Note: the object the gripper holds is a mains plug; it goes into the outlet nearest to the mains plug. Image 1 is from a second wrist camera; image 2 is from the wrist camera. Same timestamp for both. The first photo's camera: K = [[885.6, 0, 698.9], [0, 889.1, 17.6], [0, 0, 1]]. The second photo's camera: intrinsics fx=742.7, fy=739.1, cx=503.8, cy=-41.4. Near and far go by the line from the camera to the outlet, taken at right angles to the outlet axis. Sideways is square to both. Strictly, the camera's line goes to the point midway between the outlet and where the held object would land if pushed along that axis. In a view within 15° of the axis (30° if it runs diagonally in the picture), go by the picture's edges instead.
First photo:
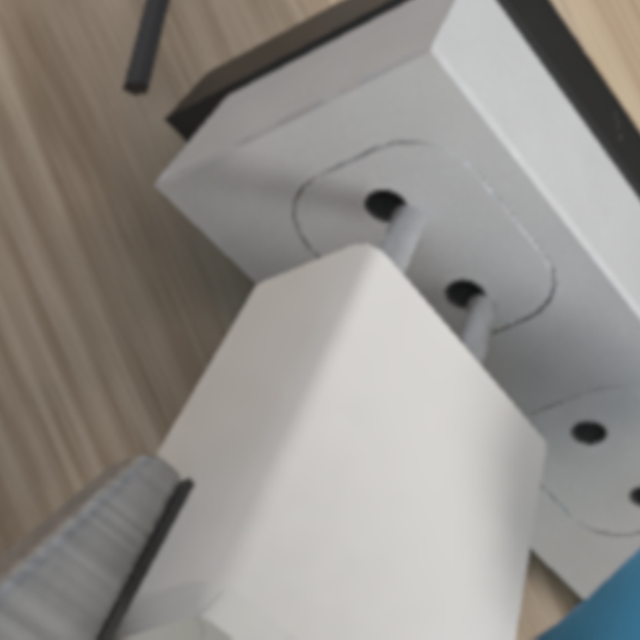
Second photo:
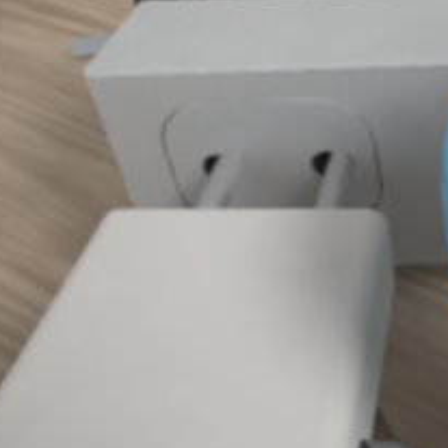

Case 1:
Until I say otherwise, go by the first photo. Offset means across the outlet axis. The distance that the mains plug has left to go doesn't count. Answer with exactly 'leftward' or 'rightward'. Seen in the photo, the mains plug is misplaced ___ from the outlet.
rightward
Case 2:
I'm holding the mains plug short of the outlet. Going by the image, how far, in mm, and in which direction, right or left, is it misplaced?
3.3 mm, right
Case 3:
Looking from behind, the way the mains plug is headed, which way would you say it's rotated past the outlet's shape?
Clockwise.
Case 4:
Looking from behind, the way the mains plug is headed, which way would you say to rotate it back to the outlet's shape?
Counterclockwise.
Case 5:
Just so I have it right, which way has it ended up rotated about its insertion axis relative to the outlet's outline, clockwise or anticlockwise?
Clockwise
